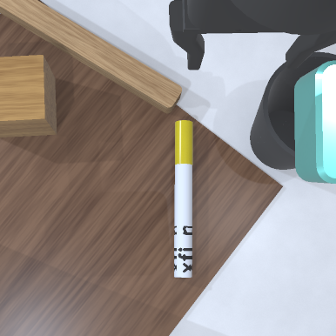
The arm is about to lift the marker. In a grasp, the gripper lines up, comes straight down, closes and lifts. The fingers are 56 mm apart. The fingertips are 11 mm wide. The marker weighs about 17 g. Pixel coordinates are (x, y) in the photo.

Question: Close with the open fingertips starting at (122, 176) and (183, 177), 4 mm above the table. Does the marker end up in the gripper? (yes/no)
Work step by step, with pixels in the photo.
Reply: Way in: a finger hits the marker at (184, 180).
Answer: no
